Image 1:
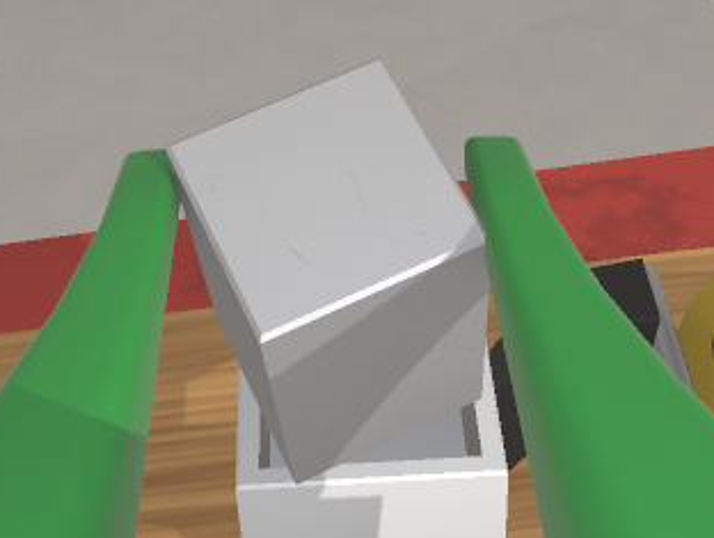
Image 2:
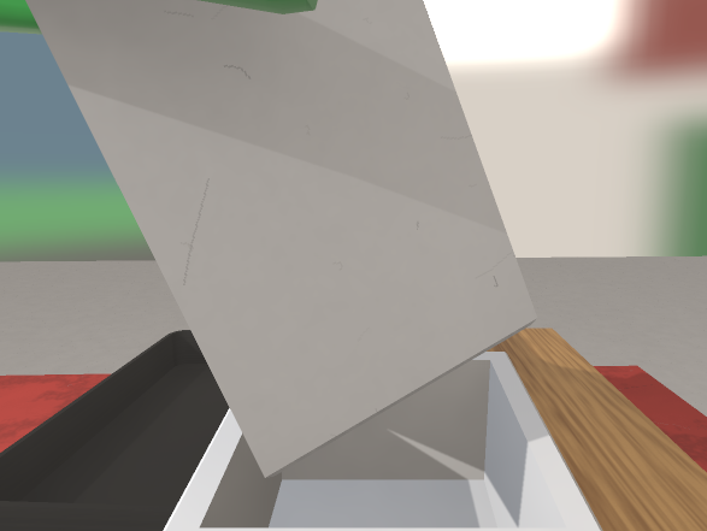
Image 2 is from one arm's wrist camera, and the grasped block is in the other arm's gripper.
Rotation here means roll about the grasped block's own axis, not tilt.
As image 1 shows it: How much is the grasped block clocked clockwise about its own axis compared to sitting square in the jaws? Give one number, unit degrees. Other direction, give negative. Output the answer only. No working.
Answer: -22.6
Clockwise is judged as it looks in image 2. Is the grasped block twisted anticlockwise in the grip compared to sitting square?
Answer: Yes
